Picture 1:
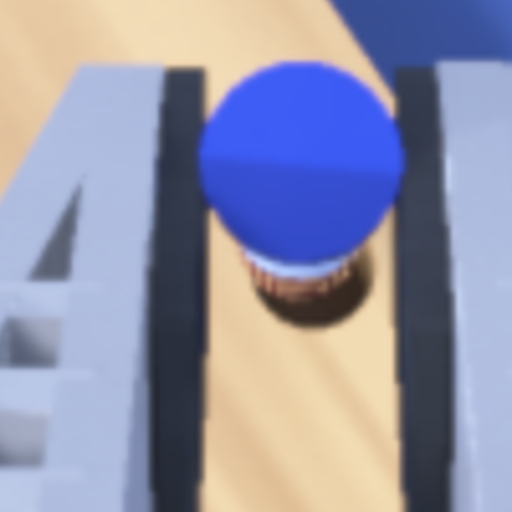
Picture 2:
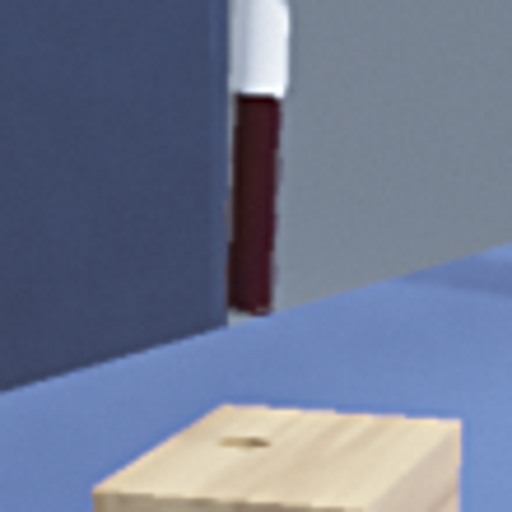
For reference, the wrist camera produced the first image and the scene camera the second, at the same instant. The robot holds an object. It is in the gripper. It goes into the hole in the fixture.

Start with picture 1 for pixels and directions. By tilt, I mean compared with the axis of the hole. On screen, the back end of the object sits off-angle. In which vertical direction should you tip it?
Up

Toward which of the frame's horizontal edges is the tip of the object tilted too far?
Toward the top edge

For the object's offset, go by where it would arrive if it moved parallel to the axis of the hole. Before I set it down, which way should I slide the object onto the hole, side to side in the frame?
Right

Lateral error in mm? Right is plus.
-1.0 mm
